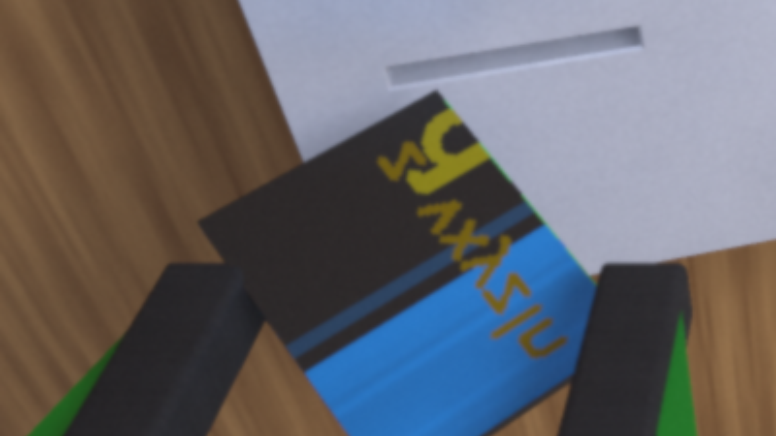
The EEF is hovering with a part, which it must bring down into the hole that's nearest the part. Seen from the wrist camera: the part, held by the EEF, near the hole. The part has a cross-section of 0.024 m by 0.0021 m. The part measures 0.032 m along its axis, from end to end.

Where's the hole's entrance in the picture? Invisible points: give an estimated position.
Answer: [515, 58]
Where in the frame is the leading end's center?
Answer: [322, 157]
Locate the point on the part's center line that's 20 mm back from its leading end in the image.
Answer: [441, 313]
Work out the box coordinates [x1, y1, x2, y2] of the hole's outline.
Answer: [384, 28, 641, 88]
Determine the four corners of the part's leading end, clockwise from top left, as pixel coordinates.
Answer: [195, 220], [436, 88], [439, 100], [201, 231]
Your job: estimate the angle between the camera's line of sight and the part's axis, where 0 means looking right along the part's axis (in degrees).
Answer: 58°
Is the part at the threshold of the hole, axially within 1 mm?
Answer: no
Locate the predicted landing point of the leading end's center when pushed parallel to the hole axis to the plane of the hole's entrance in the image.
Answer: [322, 89]
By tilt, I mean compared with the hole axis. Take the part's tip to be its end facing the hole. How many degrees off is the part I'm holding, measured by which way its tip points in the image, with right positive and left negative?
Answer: -28°
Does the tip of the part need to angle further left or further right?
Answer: Further right
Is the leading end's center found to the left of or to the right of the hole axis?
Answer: left
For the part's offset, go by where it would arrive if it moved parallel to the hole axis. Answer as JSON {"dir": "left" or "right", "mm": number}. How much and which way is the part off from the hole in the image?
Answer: {"dir": "left", "mm": 18.1}
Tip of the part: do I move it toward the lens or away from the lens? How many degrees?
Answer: Away from the lens, 11°
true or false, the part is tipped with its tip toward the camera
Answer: true
